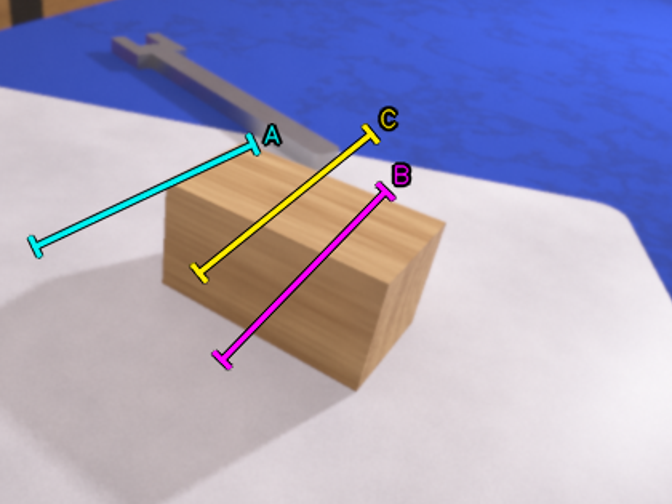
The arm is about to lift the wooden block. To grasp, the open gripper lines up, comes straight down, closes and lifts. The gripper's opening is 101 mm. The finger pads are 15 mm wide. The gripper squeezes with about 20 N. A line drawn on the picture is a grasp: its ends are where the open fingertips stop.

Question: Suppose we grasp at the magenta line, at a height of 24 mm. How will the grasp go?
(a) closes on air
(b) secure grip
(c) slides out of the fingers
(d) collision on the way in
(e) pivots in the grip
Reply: b
